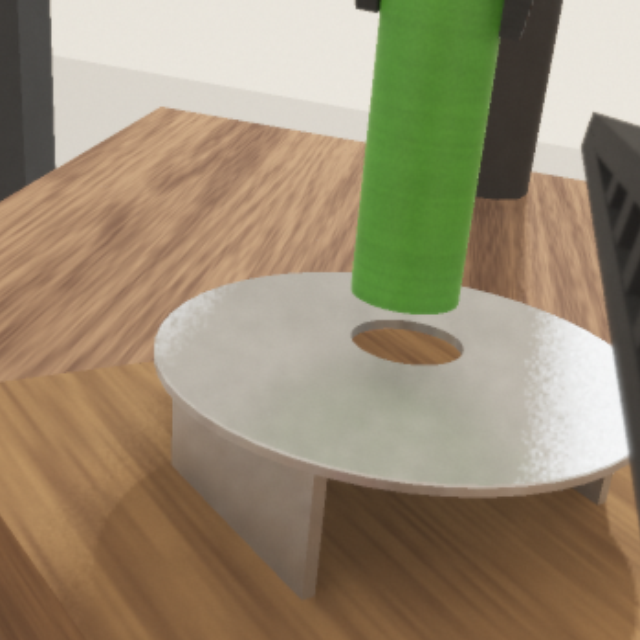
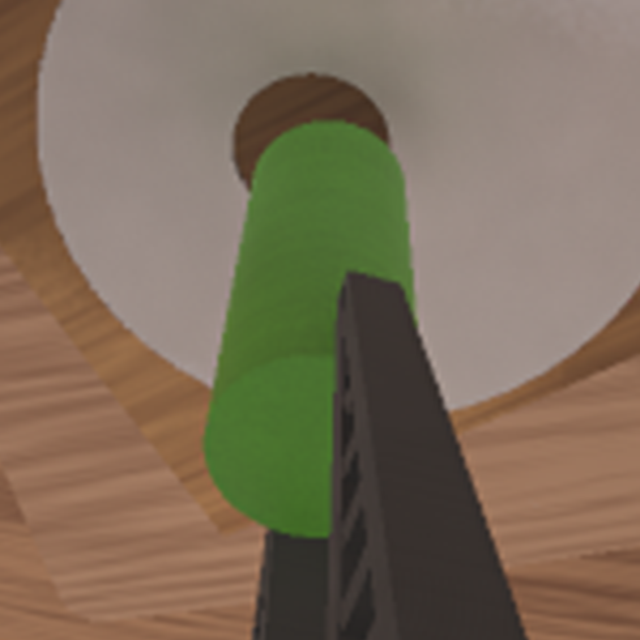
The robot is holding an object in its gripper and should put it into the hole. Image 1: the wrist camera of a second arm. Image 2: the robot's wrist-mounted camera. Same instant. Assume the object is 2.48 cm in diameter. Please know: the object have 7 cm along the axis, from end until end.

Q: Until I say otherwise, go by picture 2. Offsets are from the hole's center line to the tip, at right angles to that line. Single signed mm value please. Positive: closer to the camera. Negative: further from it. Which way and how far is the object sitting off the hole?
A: -2.5
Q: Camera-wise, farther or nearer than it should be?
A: Farther
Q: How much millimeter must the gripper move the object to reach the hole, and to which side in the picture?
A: 3.2 mm to the left
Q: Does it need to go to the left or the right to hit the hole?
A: left
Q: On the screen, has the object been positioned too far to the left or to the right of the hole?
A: It has been positioned too far to the right.
